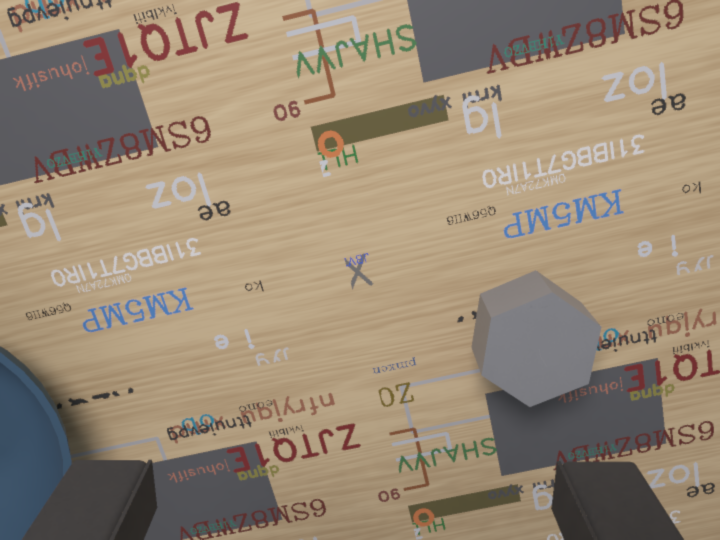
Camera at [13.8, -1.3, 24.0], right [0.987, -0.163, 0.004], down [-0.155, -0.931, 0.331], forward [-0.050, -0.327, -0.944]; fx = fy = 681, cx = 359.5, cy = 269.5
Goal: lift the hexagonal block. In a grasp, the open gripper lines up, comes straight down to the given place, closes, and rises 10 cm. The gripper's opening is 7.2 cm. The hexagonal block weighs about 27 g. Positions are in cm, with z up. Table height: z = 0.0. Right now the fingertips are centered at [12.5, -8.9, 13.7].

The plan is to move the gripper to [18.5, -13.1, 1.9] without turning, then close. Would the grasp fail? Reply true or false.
false

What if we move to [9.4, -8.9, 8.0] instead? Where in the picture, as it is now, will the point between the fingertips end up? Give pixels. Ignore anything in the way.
[239, 364]

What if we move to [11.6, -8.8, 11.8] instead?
[313, 429]

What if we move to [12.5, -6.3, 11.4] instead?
[333, 303]

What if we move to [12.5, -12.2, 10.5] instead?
[378, 516]

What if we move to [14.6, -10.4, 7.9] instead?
[442, 383]
